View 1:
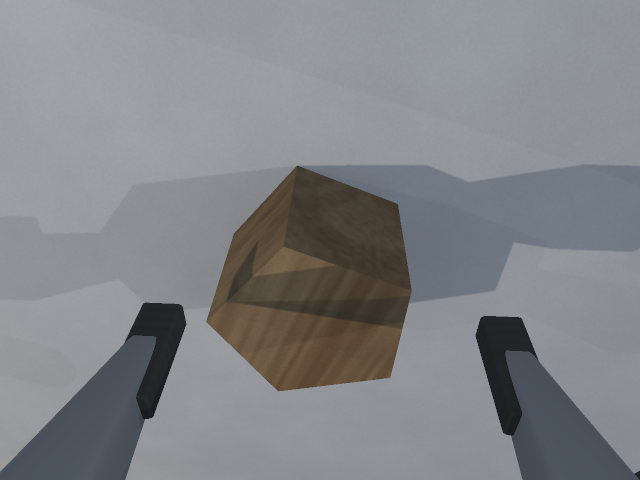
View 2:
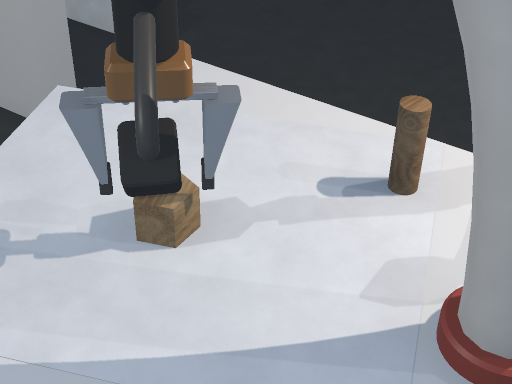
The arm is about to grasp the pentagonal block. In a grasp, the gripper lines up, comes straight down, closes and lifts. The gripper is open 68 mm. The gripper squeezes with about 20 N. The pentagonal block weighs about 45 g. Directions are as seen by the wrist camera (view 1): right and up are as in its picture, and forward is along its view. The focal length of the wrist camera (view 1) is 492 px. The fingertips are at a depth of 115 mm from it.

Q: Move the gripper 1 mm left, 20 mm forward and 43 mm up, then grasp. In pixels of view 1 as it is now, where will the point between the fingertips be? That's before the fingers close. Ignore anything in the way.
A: [324, 149]

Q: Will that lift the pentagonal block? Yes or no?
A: No

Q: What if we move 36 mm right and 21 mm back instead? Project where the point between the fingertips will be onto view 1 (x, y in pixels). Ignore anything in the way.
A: [522, 337]

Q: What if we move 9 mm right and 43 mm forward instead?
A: [355, 298]
